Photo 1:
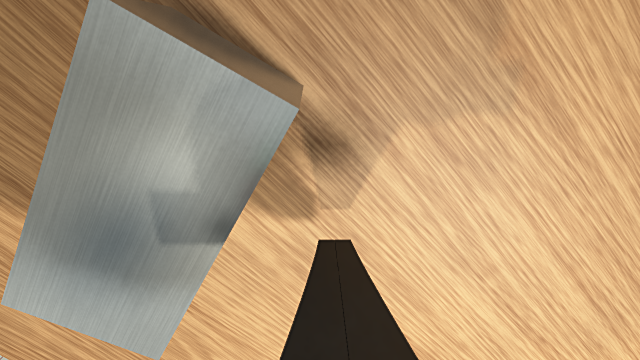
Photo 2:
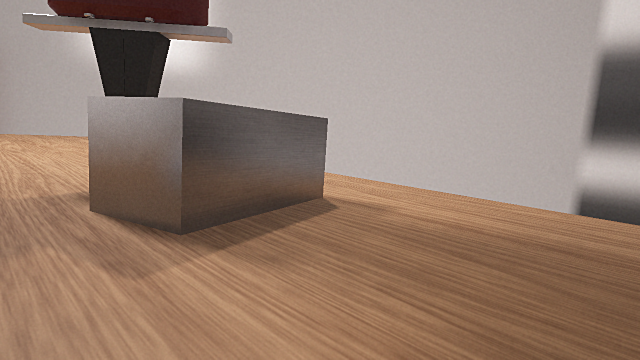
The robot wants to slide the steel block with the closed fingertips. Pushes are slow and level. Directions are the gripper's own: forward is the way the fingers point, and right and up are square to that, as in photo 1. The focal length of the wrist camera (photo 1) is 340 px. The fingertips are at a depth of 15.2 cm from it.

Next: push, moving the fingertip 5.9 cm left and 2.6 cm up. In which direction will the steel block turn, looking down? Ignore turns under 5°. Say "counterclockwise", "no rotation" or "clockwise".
no rotation
